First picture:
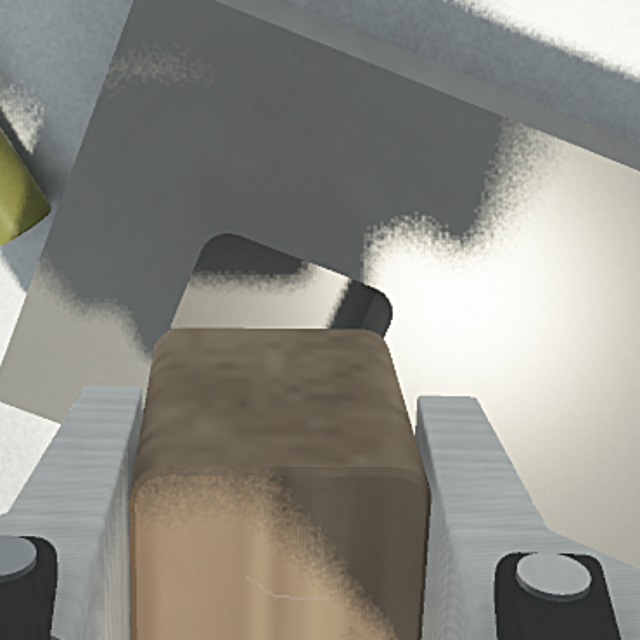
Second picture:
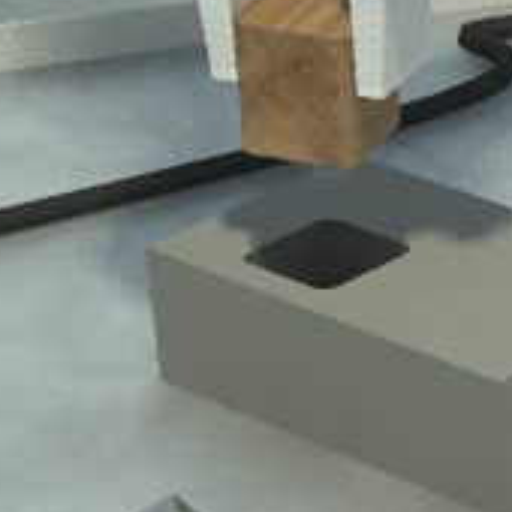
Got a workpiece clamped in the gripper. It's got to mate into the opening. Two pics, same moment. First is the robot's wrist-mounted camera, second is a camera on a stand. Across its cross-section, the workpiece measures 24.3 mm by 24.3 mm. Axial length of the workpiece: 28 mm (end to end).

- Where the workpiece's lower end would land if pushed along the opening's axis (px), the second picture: (331, 251)
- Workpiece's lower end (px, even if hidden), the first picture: (269, 433)
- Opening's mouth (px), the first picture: (269, 350)
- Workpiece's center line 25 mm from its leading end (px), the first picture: (277, 577)
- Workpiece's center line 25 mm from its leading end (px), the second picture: (315, 19)
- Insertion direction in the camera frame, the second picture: [-0.01, 0.88, 0.47]
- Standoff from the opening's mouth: 25 mm
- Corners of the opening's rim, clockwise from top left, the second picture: (235, 258), (328, 216), (418, 248), (326, 292)

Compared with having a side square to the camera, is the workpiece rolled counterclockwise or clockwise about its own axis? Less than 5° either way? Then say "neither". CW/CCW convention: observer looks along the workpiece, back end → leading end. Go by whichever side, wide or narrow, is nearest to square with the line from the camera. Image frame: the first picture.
neither
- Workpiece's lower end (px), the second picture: (321, 137)
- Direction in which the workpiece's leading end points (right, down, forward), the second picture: [-0.04, 0.86, 0.50]
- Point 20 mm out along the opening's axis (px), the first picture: (266, 422)

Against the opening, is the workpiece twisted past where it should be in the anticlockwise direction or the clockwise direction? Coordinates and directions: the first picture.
anticlockwise

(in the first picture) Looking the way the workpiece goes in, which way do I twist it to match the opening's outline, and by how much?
Clockwise, 20.6°

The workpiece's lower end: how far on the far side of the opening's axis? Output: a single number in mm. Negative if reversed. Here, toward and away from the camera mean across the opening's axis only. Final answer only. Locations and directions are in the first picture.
-1

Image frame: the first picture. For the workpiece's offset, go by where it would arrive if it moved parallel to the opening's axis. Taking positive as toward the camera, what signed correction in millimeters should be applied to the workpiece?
-1 mm
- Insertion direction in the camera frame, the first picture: [0.03, -0.27, 0.96]
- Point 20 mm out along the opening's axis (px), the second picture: (319, 161)
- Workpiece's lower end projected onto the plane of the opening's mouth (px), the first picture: (273, 341)
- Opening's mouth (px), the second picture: (327, 253)

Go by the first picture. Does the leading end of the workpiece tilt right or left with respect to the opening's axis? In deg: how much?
Left, 2.6°

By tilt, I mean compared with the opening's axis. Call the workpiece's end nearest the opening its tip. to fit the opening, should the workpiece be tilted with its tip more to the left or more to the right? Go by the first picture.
right

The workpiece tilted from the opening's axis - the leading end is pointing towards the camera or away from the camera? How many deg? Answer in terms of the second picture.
Away, 2.6°
